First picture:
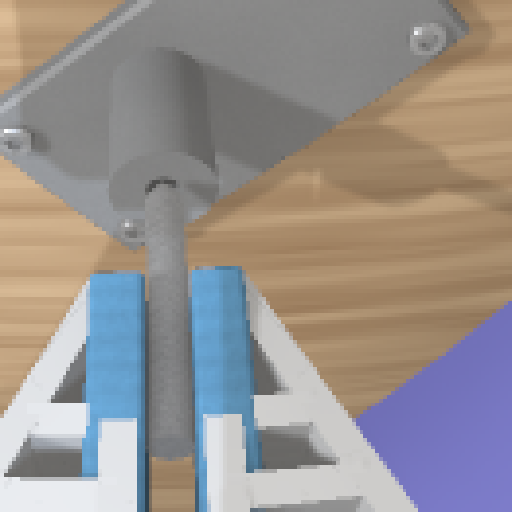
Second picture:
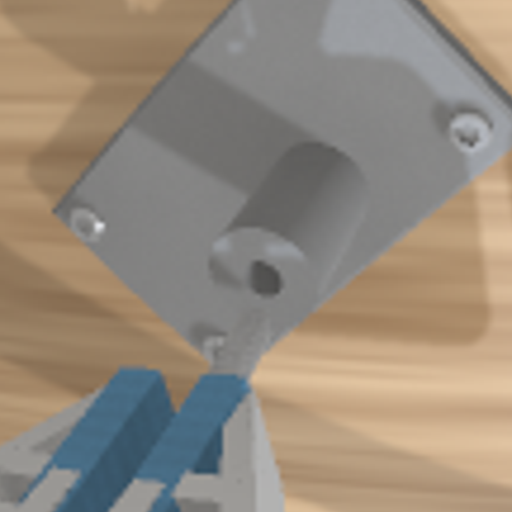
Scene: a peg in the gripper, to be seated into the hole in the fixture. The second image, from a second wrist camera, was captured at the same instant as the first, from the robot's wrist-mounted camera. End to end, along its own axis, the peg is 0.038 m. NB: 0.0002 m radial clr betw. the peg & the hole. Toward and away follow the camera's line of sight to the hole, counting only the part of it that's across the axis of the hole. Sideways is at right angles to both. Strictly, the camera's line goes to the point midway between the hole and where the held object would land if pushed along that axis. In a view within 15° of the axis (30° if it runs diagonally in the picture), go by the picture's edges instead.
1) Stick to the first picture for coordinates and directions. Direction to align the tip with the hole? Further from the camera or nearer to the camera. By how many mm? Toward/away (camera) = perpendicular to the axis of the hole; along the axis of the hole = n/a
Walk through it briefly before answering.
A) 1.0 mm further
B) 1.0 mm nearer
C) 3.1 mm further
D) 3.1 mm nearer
The first picture: tip at [163, 185], hole at [163, 191]
The second picture: tip at [262, 311], hole at [262, 279]
Let g be the gap along the axis, d the offset away from the first picture's camera, and s the offset to the right in the first picture
s ≈ 0.0 mm
In the first picture it looks -0.7 mm out along the axis: 0.71 g + 0.7 d = -0.7
In the second picture it looks 3.2 mm out along the axis: 0.66 g - 0.58 d + 0.48 s = 3.2
Solving: g = 2.1 mm, d = -3.1 mm
Final answer: C
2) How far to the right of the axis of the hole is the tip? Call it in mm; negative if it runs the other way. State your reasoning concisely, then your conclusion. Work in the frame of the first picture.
Tip at [163, 185], hole at [163, 191]
Gap along the axis ≈ 2.0 mm
Pushed straight in, it lands at [162, 174]
Its miss has a component of 0.0 px to the left
Scale that way ≈ 7.93 px/mm
Offset = 0.0 / 7.93 = 0.0 mm
Final answer: 0.0
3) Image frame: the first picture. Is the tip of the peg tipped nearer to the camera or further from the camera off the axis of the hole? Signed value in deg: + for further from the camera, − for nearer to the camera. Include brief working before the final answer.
Tip at [163, 185]
30 mm back along its center line: [169, 383]
If it were straight, that would be at [169, 392]
The difference has a component of 8.3 px nearer to the camera
At about 5.11 px/mm, that's 8.3 / 5.11 = 1.6 mm
Its back end leans asin(1.6 / 30) = 3° that way, so its tip points further from the camera
Final answer: +3
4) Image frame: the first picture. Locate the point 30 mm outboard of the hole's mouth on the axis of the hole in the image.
[169, 390]
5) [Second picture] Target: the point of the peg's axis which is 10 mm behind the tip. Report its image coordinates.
[233, 366]
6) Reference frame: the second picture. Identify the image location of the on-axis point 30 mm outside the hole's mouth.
[160, 449]
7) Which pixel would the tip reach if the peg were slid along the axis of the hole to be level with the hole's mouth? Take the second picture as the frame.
[268, 301]
